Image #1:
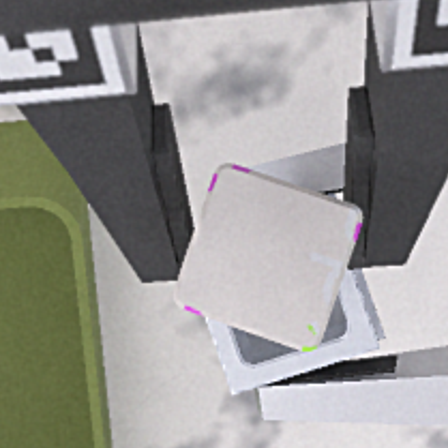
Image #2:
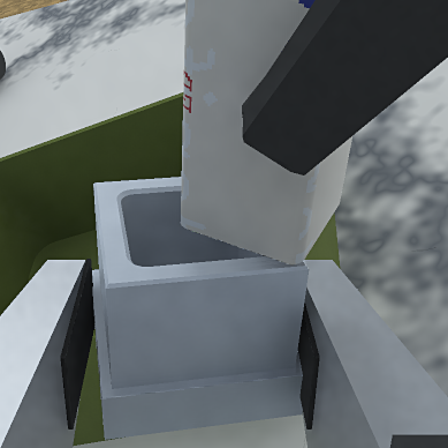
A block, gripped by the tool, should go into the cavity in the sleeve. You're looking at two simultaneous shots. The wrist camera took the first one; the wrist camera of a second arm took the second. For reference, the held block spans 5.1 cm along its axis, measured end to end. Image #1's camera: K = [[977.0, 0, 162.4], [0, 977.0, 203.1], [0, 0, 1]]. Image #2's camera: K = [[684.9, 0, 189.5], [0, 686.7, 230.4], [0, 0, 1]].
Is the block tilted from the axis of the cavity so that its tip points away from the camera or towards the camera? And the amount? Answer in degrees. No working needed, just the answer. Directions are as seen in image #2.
away, 3.5 deg

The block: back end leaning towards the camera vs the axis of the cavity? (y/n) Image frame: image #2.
yes

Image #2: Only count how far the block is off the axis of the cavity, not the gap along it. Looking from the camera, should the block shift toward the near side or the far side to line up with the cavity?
Near side

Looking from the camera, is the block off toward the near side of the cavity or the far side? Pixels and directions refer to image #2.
Far side

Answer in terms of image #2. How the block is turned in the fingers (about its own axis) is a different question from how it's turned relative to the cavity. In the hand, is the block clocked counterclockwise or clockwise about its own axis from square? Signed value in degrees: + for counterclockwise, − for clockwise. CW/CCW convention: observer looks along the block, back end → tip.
-23.2

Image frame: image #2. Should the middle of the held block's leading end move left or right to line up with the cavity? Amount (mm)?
left, 10 mm

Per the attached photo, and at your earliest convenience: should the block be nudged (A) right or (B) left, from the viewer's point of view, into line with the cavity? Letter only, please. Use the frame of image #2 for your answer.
B
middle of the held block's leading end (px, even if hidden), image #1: (266, 240)
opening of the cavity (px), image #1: (279, 298)
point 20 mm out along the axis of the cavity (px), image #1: (273, 313)
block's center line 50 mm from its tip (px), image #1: (267, 256)
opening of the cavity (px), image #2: (191, 220)
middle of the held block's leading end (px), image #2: (261, 214)
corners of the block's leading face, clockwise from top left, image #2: (233, 171), (337, 202), (295, 266), (181, 227)
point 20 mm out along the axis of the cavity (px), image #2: (194, 84)
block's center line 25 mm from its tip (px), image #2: (280, 43)
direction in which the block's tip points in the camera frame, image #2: [-0.03, 0.80, 0.60]
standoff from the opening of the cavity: 1 mm
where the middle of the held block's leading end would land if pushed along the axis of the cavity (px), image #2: (261, 219)
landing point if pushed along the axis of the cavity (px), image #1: (267, 240)
